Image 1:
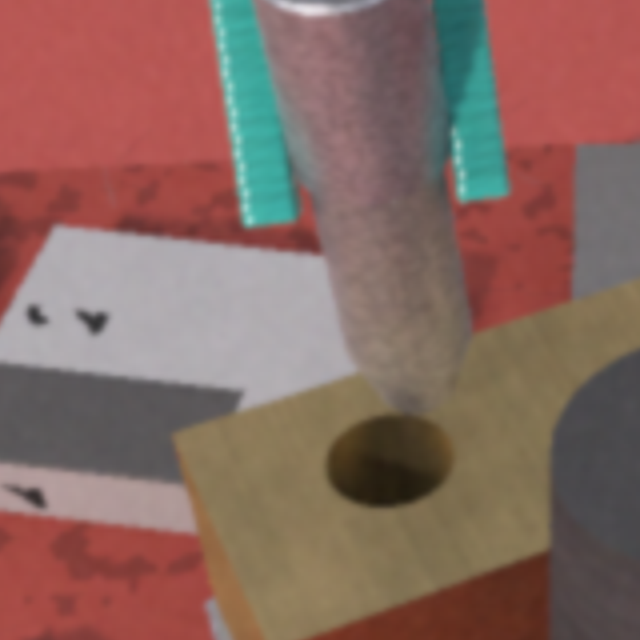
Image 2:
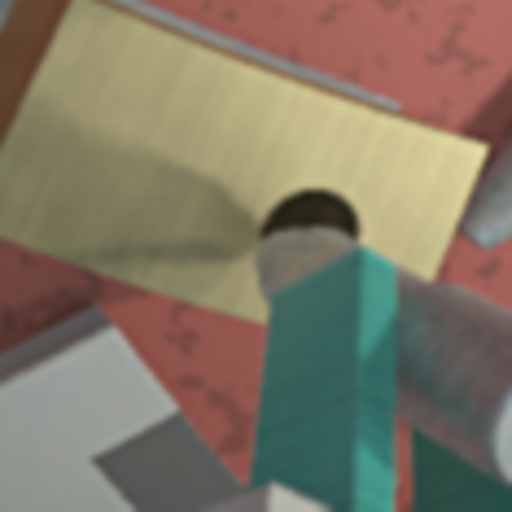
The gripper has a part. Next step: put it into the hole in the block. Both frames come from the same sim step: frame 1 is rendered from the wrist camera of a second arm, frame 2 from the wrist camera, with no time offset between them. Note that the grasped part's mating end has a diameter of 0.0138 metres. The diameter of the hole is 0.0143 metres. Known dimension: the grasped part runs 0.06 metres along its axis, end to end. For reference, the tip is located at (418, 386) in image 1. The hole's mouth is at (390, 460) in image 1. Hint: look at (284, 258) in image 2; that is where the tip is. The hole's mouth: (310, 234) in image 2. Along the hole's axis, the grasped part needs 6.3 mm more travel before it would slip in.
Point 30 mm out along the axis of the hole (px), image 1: (356, 262)
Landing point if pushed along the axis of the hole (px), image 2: (266, 244)
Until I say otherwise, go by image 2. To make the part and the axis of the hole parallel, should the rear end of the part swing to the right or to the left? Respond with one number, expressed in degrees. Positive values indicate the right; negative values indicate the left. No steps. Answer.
-3
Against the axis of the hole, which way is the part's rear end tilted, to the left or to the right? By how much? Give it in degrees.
3 degrees right
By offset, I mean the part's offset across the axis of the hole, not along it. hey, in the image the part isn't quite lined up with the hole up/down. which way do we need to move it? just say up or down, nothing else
up
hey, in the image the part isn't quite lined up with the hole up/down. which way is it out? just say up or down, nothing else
down
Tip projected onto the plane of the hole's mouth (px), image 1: (424, 425)
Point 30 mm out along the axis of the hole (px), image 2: (414, 303)
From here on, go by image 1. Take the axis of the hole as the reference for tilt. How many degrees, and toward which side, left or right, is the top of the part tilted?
2 degrees, left
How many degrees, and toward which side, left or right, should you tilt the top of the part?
2 degrees, right
